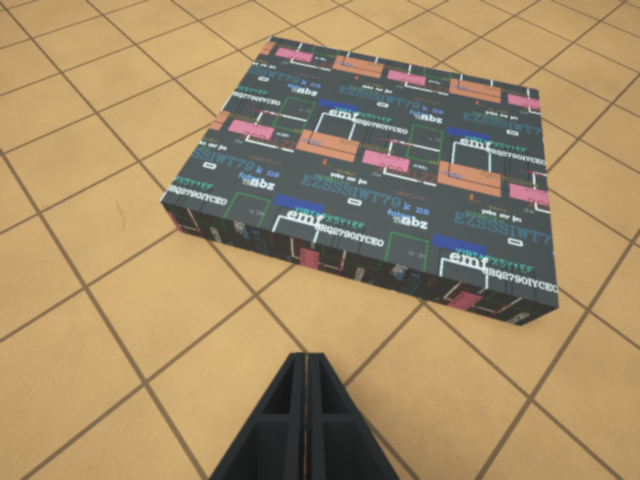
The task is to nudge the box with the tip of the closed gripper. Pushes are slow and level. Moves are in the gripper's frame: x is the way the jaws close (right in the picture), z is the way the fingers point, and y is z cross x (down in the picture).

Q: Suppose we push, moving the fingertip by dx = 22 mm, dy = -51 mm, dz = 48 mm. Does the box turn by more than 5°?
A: No.
